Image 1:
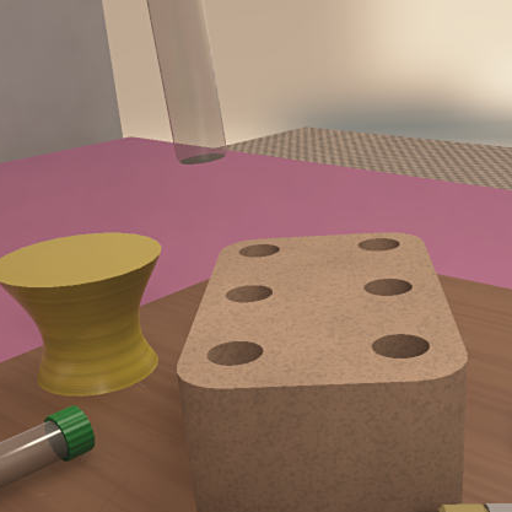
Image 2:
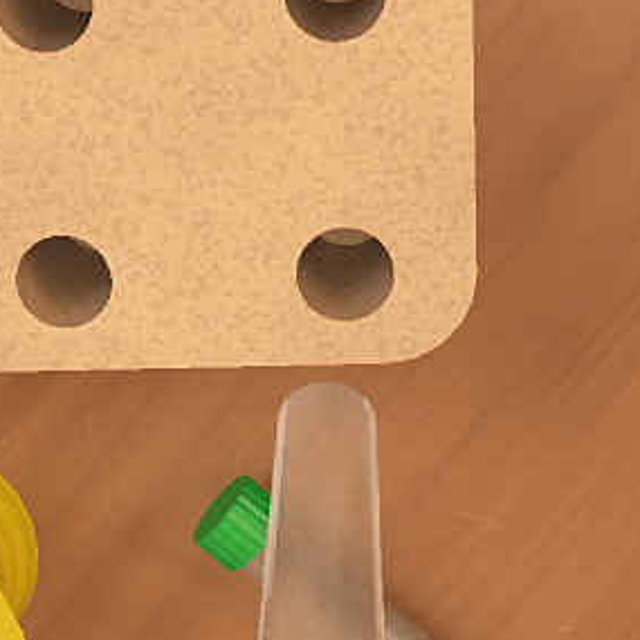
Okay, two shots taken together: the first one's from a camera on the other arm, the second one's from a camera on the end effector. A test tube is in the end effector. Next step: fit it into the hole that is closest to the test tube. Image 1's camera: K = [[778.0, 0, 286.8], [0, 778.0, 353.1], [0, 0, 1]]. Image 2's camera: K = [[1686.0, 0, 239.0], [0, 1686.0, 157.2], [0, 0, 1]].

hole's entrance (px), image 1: (234, 352)
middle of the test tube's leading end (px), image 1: (202, 158)
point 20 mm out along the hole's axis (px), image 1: (226, 268)
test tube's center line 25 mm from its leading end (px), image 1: (179, 27)
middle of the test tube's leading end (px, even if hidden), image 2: (326, 421)
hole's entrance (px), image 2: (345, 274)
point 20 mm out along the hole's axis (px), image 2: (344, 325)
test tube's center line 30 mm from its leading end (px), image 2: (323, 571)
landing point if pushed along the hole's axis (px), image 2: (331, 294)
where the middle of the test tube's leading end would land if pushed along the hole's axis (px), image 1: (224, 349)

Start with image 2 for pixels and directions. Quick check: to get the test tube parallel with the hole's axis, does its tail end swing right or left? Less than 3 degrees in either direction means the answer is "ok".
ok

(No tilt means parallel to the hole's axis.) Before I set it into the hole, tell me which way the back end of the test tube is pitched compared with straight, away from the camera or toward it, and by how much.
Away from the camera by 4°

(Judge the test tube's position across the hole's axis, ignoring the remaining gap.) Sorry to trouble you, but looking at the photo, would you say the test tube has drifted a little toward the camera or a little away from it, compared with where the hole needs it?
away

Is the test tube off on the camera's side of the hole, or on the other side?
the other side

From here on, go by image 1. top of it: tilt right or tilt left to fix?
right

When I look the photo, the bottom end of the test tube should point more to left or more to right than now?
left
